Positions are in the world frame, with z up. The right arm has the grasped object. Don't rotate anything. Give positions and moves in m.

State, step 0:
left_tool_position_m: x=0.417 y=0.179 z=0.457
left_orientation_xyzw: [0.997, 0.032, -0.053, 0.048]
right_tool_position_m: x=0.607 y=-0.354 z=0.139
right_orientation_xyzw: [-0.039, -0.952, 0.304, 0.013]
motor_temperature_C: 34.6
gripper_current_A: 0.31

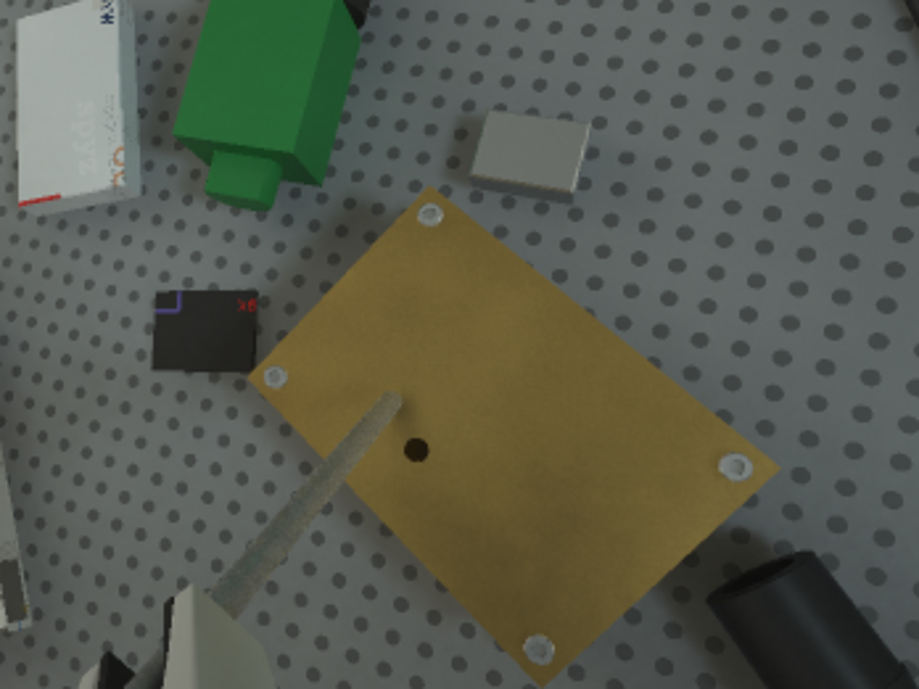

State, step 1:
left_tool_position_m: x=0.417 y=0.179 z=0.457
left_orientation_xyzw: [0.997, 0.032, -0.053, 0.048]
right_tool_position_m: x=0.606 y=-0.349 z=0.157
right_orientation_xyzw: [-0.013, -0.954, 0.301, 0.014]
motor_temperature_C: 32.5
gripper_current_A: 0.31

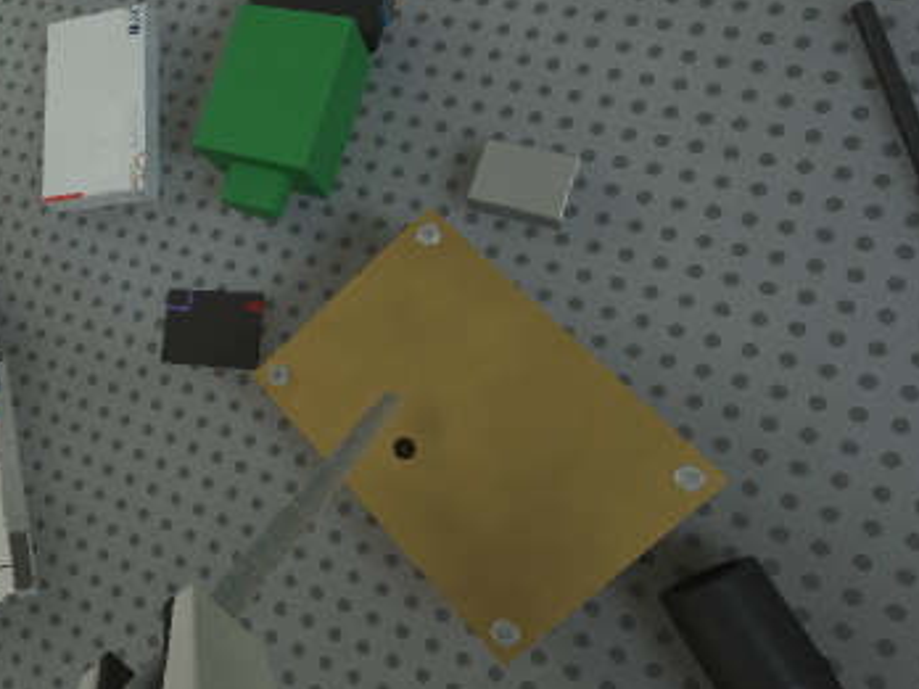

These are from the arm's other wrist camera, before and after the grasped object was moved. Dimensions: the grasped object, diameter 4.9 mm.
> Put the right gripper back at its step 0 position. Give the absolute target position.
x=0.607 y=-0.354 z=0.139
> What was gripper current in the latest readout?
0.31 A
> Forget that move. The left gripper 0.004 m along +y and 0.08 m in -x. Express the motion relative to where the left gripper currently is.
x=-0.080 y=0.004 z=0.000
